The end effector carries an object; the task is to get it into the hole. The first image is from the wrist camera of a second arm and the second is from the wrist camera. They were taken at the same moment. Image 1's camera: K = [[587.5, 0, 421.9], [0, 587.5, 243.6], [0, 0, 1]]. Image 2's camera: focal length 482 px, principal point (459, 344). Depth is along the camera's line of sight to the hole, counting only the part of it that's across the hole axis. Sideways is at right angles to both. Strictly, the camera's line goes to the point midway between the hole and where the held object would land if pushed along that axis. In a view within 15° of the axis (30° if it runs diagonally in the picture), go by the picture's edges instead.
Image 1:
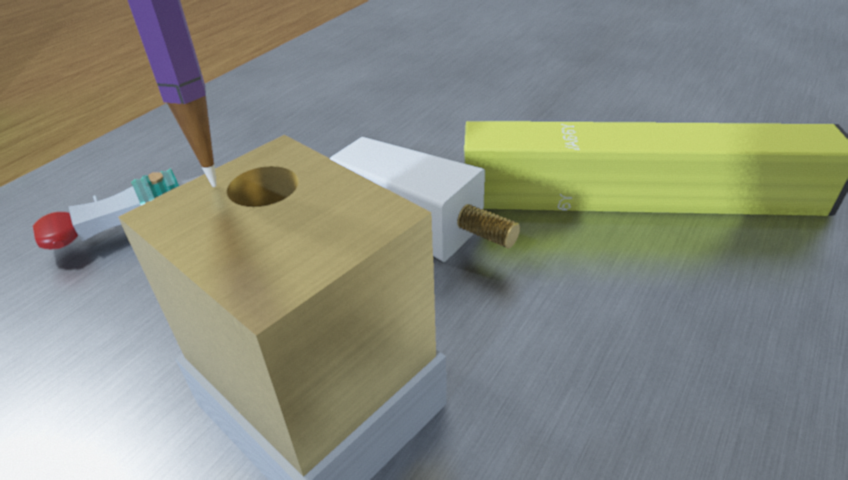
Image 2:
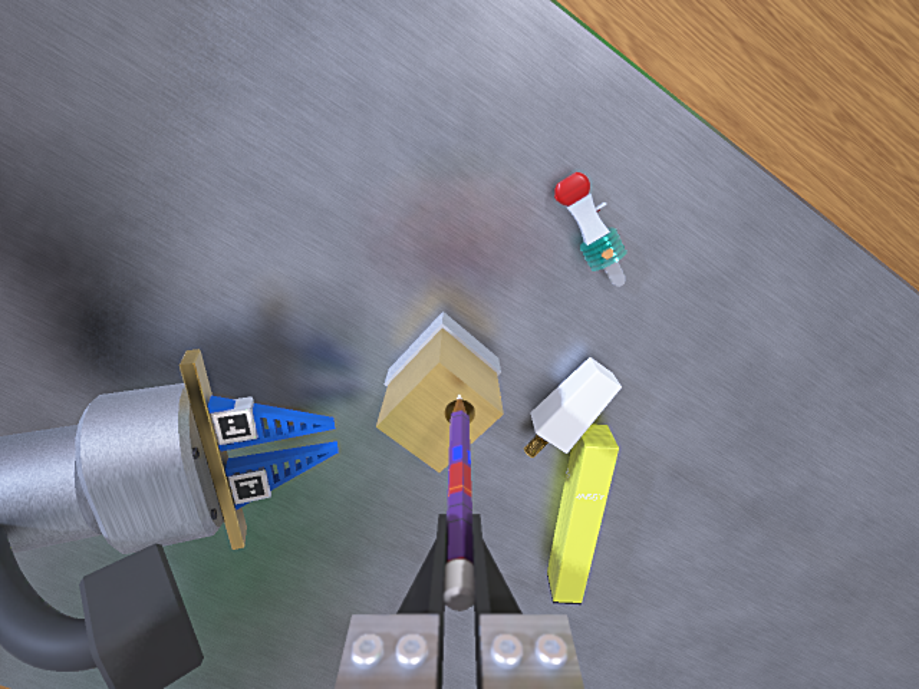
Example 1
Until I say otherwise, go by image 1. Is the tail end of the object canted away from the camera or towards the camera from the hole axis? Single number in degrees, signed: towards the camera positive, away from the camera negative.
0
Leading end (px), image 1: (214, 185)
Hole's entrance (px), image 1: (262, 185)
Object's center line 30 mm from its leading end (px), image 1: (162, 23)
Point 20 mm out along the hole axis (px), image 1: (236, 85)
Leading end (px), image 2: (459, 395)
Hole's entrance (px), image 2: (459, 413)
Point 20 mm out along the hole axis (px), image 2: (460, 440)
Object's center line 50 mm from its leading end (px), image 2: (459, 471)
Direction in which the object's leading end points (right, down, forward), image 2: [0.00, -0.39, 0.92]
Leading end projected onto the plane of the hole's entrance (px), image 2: (459, 394)
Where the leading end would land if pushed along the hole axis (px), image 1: (215, 187)
